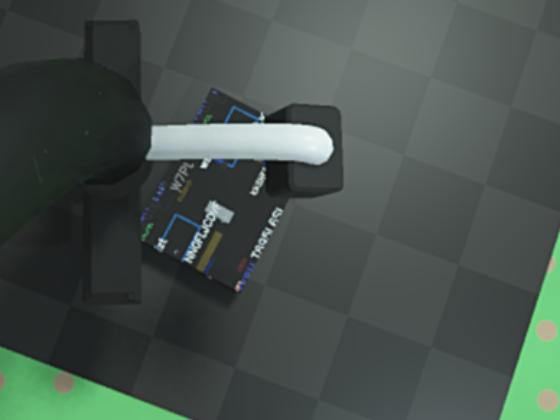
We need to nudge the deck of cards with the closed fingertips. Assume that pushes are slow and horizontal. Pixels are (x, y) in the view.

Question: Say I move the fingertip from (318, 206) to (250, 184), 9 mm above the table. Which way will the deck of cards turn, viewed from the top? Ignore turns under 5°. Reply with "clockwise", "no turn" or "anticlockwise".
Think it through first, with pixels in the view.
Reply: In the view, it goes mostly left.
The center of mass is at (225, 190).
The push's line passes above the center of mass.
Pushing left, above the center of mass, turns it counterclockwise.
Answer: anticlockwise
